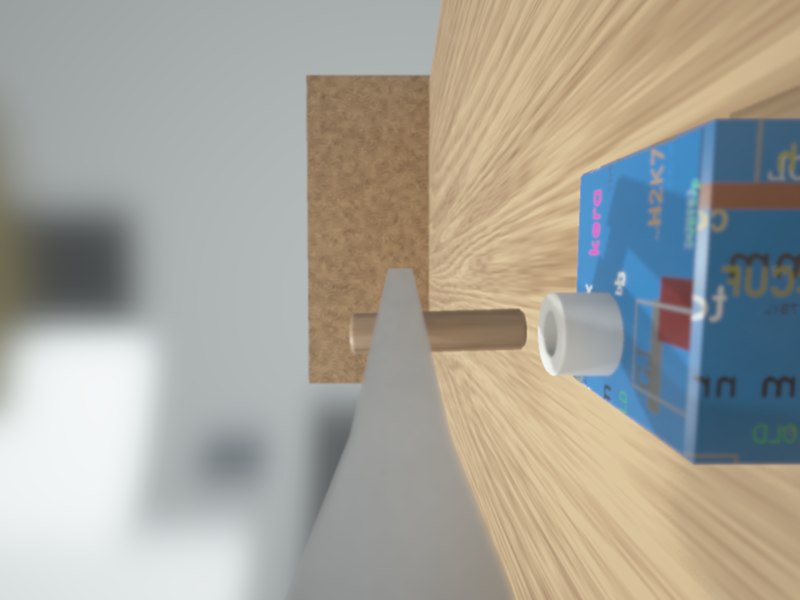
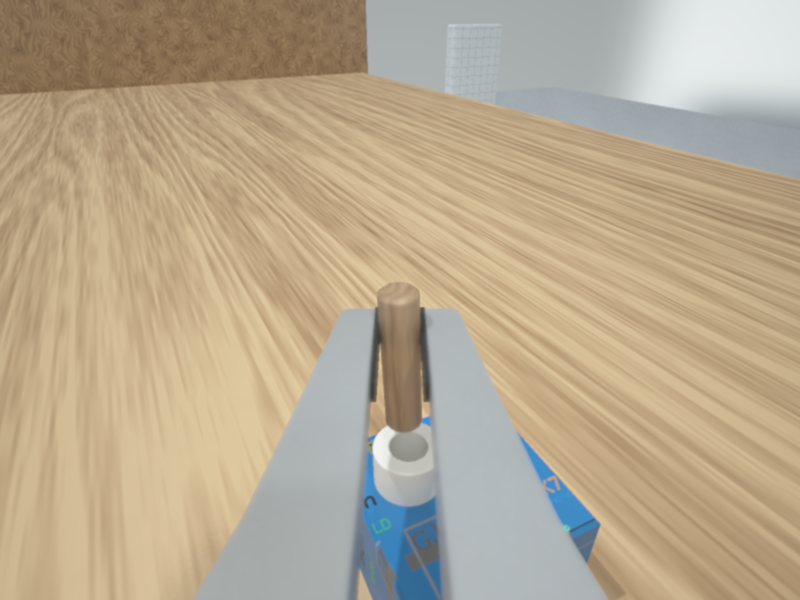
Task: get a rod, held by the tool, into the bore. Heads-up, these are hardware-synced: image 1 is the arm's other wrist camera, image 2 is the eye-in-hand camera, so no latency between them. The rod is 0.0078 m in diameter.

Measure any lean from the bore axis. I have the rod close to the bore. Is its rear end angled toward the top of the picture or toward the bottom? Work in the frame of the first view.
Bottom

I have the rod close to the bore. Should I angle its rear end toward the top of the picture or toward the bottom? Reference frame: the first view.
Top

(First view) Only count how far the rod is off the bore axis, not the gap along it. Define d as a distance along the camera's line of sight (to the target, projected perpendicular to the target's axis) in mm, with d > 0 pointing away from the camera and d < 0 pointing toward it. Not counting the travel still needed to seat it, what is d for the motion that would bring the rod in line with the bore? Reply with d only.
-3.0

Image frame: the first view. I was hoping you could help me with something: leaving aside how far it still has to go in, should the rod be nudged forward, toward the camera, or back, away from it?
forward

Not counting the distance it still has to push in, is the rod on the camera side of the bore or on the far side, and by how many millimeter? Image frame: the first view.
On the far side, 3.0 mm.

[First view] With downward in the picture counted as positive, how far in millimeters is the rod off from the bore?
-0.9 mm

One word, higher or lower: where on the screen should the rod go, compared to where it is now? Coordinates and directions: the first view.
lower

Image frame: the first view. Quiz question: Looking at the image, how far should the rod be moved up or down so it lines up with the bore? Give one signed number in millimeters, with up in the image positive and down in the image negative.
-0.9 mm
